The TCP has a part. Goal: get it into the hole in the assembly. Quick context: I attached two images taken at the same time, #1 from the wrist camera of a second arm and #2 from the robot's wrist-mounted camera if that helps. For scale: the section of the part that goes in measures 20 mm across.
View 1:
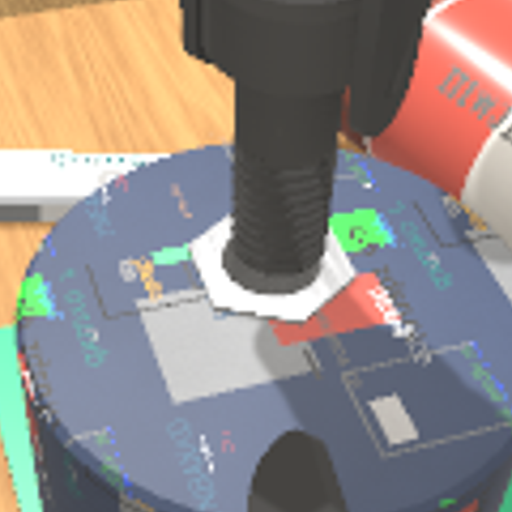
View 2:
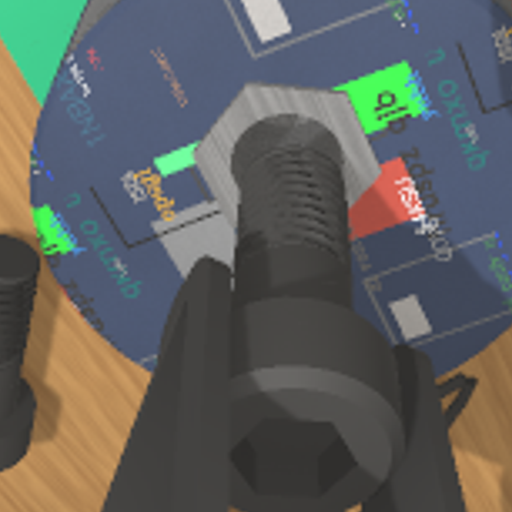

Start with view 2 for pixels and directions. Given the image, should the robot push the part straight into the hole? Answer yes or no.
No. Swing the part's back end 2° nearer to the camera, pivoting on its tip. Shift the part 1.0 mm to the left and 1.6 mm nearer to the camera. Then push it straight in.
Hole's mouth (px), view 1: (271, 259)
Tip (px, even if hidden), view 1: (278, 243)
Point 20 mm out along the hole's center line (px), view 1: (278, 186)
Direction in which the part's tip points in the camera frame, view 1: [-0.04, 0.63, 0.77]
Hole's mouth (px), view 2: (287, 164)
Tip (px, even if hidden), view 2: (293, 189)
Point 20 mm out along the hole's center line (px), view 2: (287, 223)
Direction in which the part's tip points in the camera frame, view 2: [-0.12, -0.64, 0.76]
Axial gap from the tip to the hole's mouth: 6.4 mm
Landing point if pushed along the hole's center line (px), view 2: (292, 171)
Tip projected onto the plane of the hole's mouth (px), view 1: (276, 265)
